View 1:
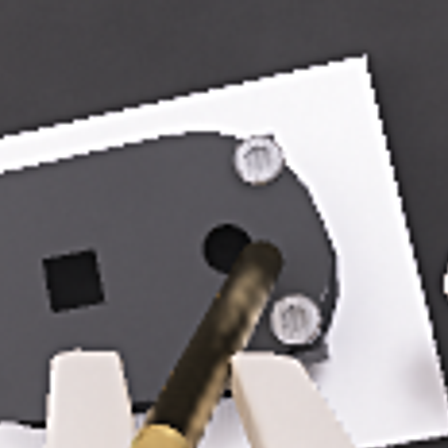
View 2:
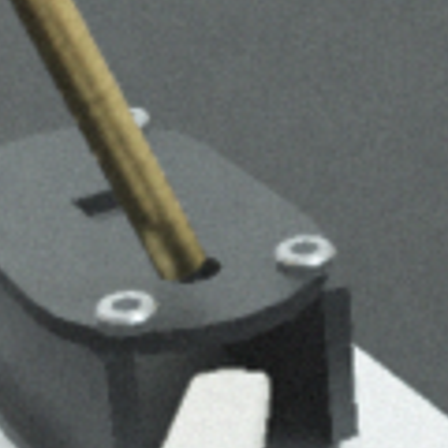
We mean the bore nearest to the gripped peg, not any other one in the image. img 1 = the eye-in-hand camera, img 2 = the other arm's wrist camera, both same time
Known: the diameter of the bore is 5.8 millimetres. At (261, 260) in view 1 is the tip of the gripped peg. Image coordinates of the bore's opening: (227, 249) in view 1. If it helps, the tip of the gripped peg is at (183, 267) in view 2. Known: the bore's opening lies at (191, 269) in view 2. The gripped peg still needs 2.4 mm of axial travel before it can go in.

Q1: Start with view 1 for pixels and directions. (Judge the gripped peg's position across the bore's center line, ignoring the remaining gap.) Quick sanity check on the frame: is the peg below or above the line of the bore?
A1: Below
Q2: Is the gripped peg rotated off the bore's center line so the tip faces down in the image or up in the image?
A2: up
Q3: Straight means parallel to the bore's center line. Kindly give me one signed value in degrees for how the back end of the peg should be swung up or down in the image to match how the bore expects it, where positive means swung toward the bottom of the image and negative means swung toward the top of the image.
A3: -19.9°
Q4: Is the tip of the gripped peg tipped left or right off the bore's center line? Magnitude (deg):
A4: right, 2.6°
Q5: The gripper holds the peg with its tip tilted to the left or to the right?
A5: The tip is tilted to the right.
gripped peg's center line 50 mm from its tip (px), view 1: (196, 384)
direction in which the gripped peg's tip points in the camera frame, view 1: [0.31, -0.12, 0.94]
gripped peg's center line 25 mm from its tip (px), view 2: (65, 46)
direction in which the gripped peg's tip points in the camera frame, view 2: [0.40, 0.83, 0.39]
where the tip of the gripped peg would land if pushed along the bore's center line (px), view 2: (186, 290)
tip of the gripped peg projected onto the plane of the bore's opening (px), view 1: (263, 263)
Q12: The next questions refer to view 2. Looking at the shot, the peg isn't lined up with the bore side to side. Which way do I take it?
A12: Right
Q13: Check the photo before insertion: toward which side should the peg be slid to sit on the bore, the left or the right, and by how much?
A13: The right, 0.7 mm
